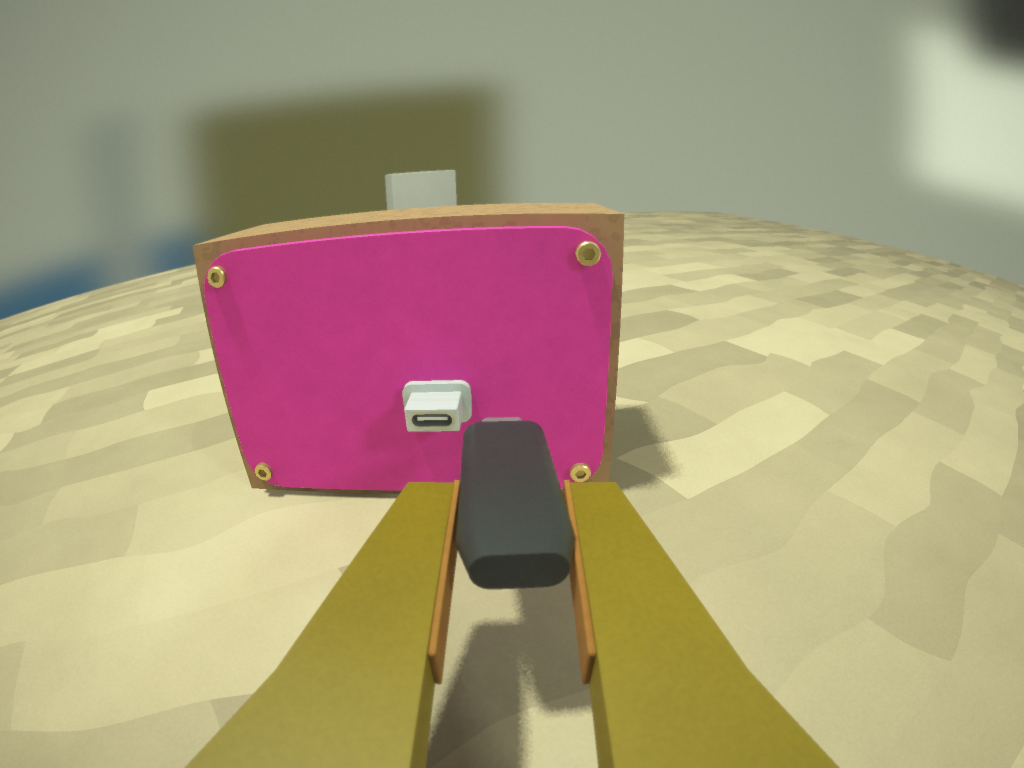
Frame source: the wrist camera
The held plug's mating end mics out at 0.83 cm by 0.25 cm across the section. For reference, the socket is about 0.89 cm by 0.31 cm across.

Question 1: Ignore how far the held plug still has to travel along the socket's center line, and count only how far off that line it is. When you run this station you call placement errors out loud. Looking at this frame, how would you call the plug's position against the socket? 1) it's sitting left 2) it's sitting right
2
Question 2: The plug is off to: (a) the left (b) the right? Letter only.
b
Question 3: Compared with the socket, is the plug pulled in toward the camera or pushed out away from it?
Pulled in
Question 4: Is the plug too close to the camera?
Yes.
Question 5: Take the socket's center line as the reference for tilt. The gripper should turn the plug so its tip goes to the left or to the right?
So the tip goes to the right.
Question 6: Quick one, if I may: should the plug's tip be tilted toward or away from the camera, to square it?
Toward
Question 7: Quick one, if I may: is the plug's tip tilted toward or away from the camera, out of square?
Away
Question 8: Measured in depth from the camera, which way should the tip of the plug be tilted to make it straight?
Toward the camera
